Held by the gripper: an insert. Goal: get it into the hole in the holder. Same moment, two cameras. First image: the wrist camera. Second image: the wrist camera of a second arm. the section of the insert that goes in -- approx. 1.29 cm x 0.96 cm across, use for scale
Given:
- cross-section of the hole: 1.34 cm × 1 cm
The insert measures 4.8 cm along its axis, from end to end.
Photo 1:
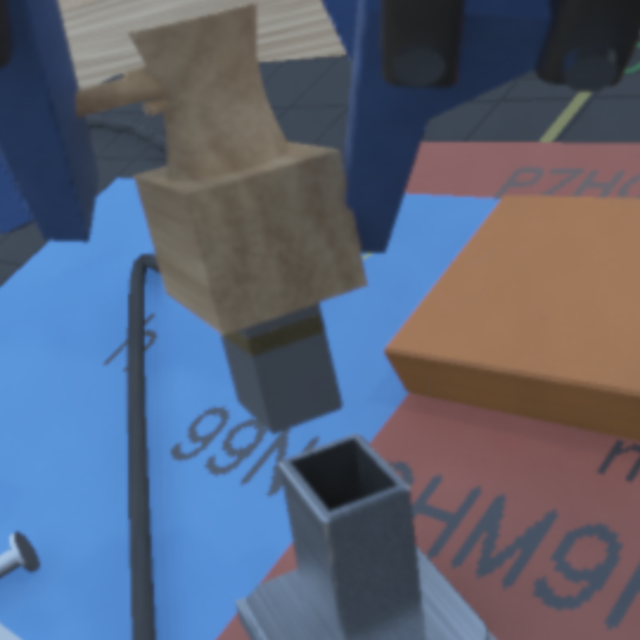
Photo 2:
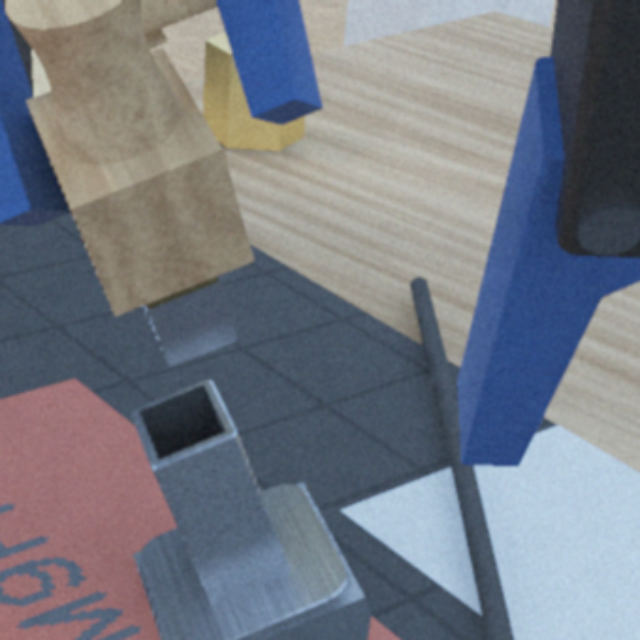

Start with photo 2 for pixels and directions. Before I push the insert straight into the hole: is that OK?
Not yet. Tilt the insert's back end 10° further from the camera, pivoting on its tip. Move the insert 5.9 mm to the left and 0.7 mm nearer to the camera. Then push it straight in.
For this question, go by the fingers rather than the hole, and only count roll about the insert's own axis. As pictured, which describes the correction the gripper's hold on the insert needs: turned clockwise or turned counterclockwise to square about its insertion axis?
It needs to be turned clockwise.
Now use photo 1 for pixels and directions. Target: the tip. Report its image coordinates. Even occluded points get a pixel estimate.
(289,407)
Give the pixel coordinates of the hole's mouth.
(342,473)
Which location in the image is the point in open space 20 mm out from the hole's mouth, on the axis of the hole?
(323,342)
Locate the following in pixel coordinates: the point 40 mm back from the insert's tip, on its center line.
(210,91)
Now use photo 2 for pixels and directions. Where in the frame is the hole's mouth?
(181,421)
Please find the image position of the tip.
(190,326)
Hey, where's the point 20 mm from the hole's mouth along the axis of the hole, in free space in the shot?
(131,300)
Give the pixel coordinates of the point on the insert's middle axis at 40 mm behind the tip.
(96,57)
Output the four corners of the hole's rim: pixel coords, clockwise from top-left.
(139,411), (203,384), (226,431), (158,460)
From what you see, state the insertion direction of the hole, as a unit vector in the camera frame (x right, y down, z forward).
[0.28, 0.71, 0.64]
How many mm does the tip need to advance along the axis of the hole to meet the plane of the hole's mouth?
12.9 mm
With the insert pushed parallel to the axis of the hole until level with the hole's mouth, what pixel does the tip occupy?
(219,403)
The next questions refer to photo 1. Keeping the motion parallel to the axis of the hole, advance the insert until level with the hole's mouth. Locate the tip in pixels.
(303,490)
